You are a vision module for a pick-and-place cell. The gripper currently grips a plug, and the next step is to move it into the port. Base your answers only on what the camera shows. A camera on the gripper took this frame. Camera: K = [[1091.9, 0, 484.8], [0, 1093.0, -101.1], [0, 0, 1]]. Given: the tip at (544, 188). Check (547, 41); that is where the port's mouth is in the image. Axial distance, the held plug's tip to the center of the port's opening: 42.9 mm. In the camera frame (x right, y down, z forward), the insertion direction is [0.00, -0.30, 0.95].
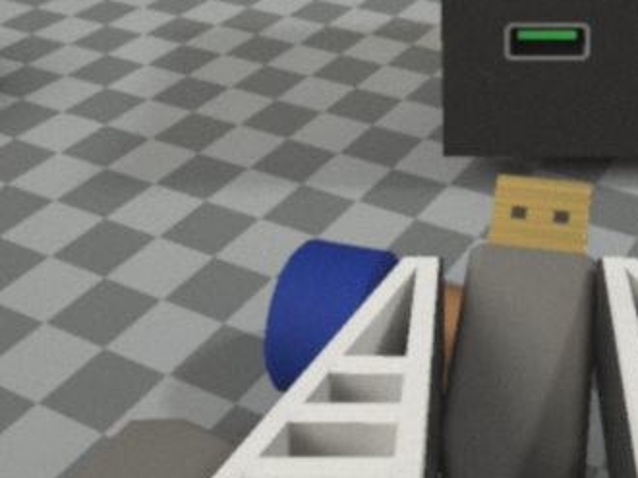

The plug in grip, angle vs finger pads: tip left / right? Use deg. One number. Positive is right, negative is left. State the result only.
8
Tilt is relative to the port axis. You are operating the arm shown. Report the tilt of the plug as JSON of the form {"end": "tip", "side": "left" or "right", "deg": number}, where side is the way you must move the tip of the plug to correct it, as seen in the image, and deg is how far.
{"end": "tip", "side": "left", "deg": 10}
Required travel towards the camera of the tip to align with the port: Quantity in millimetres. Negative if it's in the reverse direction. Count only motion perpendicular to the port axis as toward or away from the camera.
0.5
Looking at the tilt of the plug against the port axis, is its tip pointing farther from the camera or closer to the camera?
Closer
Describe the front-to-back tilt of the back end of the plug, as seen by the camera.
Leaning away from the camera
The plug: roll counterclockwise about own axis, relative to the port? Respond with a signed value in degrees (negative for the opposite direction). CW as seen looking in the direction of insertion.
0
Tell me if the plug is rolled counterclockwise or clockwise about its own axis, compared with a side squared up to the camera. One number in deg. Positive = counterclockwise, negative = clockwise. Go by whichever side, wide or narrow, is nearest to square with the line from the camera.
4
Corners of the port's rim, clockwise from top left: (509, 27), (585, 27), (585, 56), (508, 56)
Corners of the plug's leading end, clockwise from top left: (498, 173), (591, 182), (590, 204), (498, 194)
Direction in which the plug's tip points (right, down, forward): [0.14, -0.61, 0.78]
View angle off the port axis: 25°
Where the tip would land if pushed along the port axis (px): (531, 45)
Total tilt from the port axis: 22°
